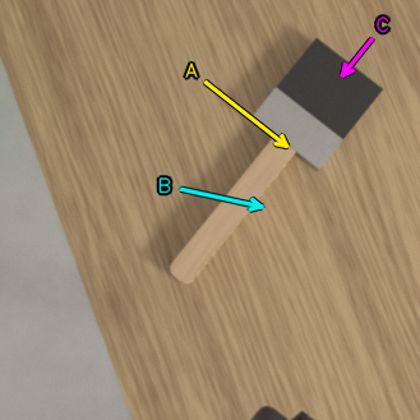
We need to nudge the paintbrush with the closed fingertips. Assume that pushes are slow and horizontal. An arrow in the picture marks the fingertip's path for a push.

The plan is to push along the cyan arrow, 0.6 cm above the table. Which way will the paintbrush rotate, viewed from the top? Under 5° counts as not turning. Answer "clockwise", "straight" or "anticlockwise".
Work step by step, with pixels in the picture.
The push goes from (181, 189) to (261, 206).
In the picture, it goes mostly right.
The center of mass is at (285, 143).
The push's line passes below the center of mass.
Pushing right, below the center of mass, turns it counterclockwise.
Answer: anticlockwise
